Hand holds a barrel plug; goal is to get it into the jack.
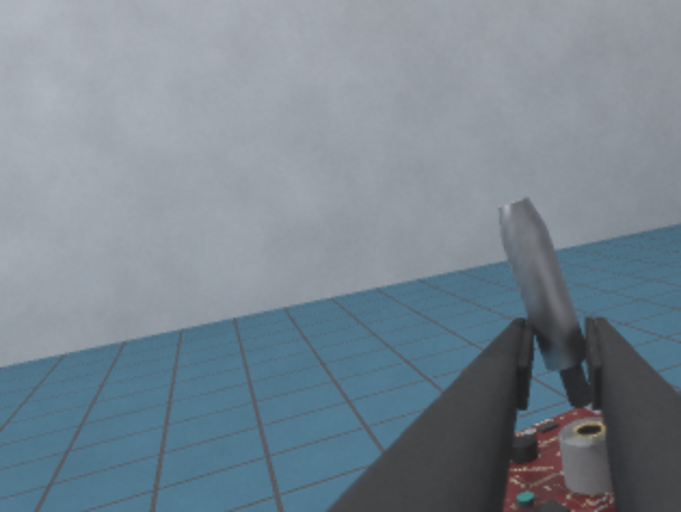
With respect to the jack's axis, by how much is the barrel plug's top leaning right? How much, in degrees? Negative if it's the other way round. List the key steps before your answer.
Leading end at [582, 404]
30 mm back along its center line: [541, 282]
If it were straight, that would be at [566, 277]
The difference has a component of 25.7 px left
At about 4.54 px/mm, that's 25.7 / 4.54 = 5.7 mm
Its top leans asin(5.7 / 30) = 11° that way, so its leading end points right
=> -11
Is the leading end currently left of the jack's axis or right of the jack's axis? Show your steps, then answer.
Leading end at [582, 404], jack at [589, 429]
Gap along the axis ≈ 4.4 mm
Pushed straight in, it lands at [585, 422]
Its miss has a component of 3.7 px left
Scale that way ≈ 4.39 px/mm
Offset = 3.7 / 4.39 = 0.8 mm
=> left
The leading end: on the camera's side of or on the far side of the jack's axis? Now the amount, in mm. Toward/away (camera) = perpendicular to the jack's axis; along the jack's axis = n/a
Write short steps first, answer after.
Leading end at [582, 404], jack at [589, 429]
Gap along the axis ≈ 4.4 mm
Pushed straight in, it lands at [585, 422]
Its miss has a component of 8.1 px away from the camera
Scale that way ≈ 1.82 px/mm
Offset = 8.1 / 1.82 = 4.5 mm
=> 4.5 mm to the far side
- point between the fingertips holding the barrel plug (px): [559, 333]
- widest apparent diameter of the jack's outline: 25 px
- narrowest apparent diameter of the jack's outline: 11 px
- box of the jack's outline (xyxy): [577, 424, 602, 435]
